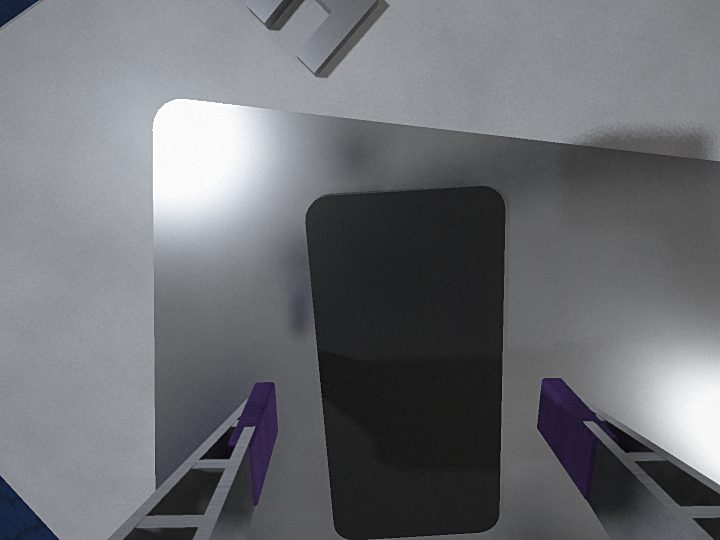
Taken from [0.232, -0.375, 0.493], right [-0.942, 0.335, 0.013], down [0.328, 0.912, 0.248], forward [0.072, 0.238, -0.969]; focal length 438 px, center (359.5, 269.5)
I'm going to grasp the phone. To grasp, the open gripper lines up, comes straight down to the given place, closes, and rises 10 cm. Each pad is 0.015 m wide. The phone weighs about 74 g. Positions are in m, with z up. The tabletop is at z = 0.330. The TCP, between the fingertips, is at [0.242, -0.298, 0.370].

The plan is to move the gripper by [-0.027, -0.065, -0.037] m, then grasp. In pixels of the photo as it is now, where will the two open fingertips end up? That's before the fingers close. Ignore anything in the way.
[294, 175] and [525, 173]

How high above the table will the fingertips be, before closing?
0.003 m

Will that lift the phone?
No
